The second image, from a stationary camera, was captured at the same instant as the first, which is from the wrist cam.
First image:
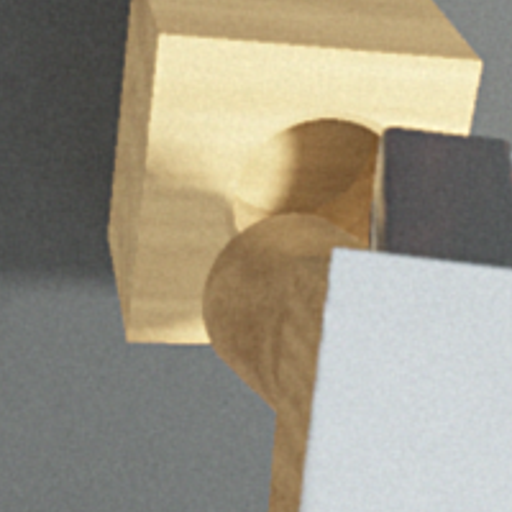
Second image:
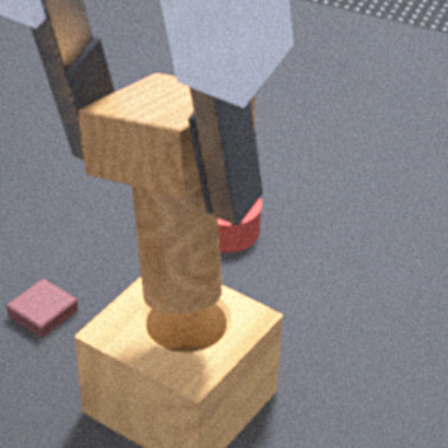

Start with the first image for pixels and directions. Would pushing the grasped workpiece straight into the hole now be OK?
Not yet. Tilt the grasped workpiece's rear end 14 degrees left and 6 degrees to the far side, pivoting on its leading end. Shift the grasped workpiece 10 mm right. Then guide it straight in.
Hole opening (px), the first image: (324, 205)
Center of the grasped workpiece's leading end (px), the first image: (286, 298)
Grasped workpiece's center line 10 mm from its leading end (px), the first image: (313, 319)
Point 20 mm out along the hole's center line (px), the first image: (352, 266)
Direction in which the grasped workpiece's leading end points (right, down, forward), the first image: [-0.43, -0.25, 0.87]
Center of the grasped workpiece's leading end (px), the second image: (182, 294)
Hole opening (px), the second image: (186, 319)
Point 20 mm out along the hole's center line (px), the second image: (186, 273)
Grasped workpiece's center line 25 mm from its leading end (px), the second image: (176, 219)
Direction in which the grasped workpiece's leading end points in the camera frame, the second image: [0.07, 0.87, 0.49]
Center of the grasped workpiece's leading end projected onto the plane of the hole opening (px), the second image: (183, 341)
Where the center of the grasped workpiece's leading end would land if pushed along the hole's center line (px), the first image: (262, 233)
